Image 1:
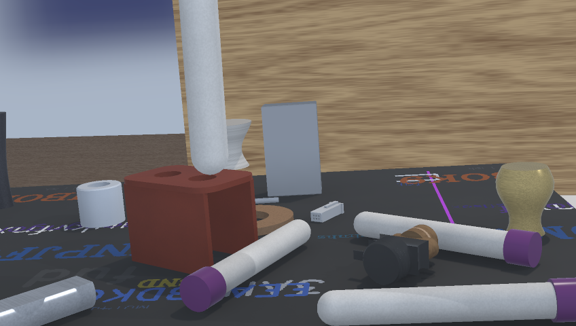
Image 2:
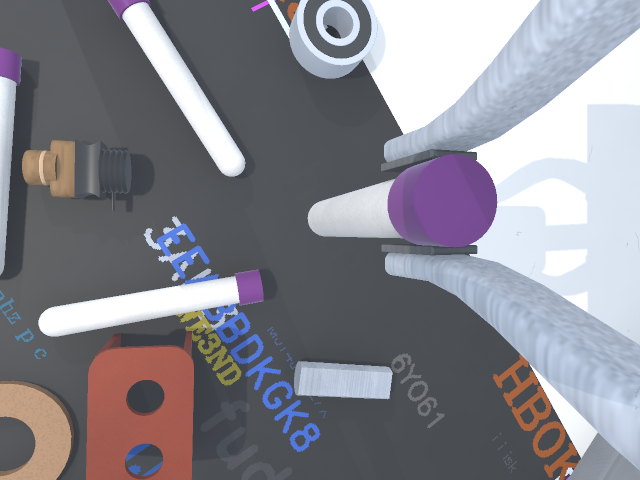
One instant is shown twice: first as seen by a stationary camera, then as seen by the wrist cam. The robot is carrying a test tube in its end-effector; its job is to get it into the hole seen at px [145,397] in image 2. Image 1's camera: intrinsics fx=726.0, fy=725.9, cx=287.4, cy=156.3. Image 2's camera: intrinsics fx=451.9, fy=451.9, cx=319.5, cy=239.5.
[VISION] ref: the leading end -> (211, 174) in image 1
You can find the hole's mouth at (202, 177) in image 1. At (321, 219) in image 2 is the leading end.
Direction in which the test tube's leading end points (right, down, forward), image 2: [-0.23, -0.01, 0.97]
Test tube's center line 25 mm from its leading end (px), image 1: (206, 112)
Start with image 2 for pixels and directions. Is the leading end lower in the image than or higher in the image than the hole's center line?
Higher
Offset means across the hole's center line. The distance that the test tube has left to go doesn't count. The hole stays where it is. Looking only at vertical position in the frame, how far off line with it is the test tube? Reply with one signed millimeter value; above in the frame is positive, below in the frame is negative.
+79 mm
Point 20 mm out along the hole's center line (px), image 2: (139, 415)
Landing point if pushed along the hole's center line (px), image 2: (309, 220)
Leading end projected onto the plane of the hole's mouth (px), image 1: (216, 228)
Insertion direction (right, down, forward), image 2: [-0.25, -0.01, 0.97]
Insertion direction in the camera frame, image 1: [0.07, 0.98, 0.18]
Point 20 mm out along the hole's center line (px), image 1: (198, 142)
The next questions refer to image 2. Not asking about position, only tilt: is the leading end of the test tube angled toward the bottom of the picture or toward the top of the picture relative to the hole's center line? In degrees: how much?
0 degrees
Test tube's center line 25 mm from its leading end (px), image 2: (336, 216)
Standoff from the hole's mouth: 23 mm
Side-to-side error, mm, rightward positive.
75 mm
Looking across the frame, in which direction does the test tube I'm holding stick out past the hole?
To the right.
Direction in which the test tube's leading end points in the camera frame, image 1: [0.06, 0.99, 0.16]
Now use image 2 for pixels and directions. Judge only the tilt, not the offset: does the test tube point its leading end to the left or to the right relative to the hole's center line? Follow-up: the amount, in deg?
1 degree right
